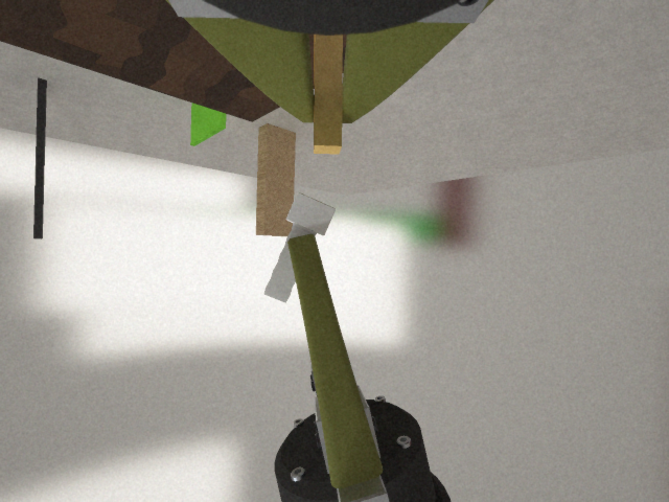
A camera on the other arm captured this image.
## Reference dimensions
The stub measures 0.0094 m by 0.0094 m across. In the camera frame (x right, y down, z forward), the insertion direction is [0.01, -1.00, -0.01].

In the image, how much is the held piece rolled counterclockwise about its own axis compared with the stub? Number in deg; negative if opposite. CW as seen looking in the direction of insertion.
-1

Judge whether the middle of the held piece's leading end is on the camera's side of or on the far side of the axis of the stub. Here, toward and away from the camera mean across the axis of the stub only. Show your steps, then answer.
Leading end at (316, 202), stub at (327, 149)
Gap along the axis ≈ 16.4 mm
Pushed straight on, it lands at (316, 160)
Its miss has a component of 11.1 px away from the camera
Scale that way ≈ 0.77 px/mm
Offset = 11.1 / 0.77 = 14.4 mm
Answer: Far side

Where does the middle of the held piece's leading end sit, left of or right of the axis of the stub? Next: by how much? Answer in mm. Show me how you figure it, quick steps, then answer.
Leading end at (316, 202), stub at (327, 149)
Gap along the axis ≈ 16.4 mm
Pushed straight on, it lands at (316, 160)
Its miss has a component of 10.5 px left
Scale that way ≈ 2.68 px/mm
Offset = 10.5 / 2.68 = 3.9 mm
Answer: Left, 3.9 mm
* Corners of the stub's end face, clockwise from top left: (314, 145), (341, 146), (339, 154), (313, 153)
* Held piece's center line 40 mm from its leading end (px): (276, 295)
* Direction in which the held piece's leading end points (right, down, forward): [0.40, -0.92, 0.00]
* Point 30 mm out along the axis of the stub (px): (326, 235)
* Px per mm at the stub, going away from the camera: 0.9
